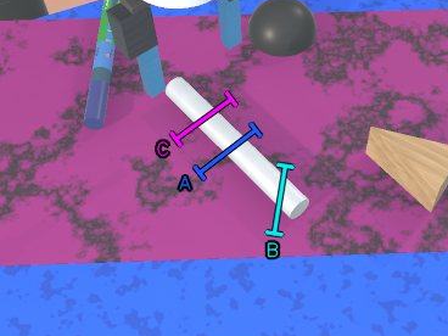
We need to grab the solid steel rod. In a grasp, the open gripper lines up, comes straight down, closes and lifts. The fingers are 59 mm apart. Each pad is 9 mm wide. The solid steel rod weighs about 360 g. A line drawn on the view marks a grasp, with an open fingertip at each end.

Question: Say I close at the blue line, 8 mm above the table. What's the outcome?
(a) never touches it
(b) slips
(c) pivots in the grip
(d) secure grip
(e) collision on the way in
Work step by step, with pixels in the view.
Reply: Open fingertips: (199, 172) and (255, 129)
Way in: clear.
The fingers overlap it by 12 mm from their tips.
Width at the pads: 19 mm
Once gripped, the pads press on it head-on.
Weight: about 360 g
Center of mass: (233, 143), 1 mm horizontally from the middle of where it's gripped
The pads can hold that.
Answer: d
